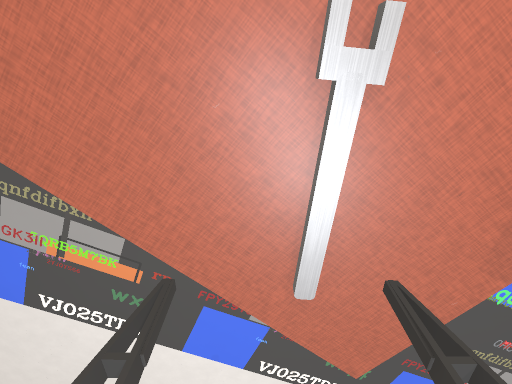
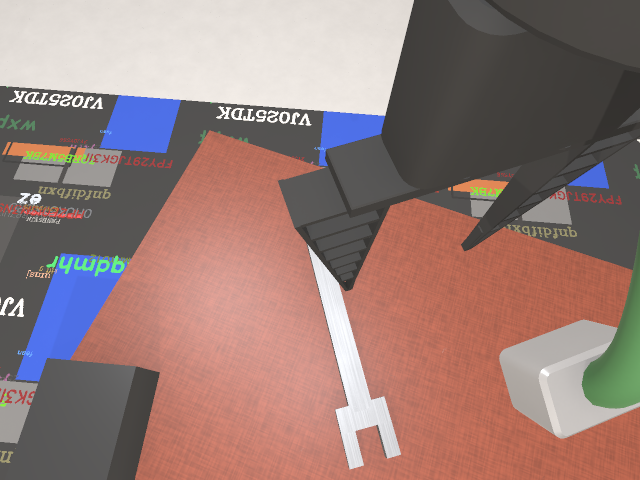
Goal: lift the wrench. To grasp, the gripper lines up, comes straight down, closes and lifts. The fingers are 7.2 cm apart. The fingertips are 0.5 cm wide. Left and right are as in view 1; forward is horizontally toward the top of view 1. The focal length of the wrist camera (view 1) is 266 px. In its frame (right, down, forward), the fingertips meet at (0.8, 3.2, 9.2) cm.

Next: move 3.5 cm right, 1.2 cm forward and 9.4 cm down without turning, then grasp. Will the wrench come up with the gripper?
Yes

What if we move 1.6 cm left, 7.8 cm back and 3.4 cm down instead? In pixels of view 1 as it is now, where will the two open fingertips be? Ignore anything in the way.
(181, 344) and (305, 345)
